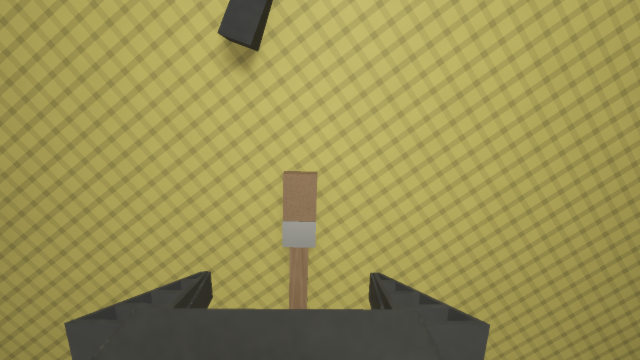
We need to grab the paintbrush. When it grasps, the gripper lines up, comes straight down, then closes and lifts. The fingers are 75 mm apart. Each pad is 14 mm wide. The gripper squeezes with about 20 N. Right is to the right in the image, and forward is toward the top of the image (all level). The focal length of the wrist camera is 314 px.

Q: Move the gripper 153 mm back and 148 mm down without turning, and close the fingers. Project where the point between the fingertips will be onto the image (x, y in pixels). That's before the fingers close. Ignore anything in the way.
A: (304, 331)

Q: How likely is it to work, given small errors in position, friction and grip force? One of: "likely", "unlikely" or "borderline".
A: unlikely

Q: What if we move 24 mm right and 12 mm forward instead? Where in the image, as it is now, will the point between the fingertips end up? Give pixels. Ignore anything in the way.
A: (341, 261)

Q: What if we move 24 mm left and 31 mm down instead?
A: (253, 253)
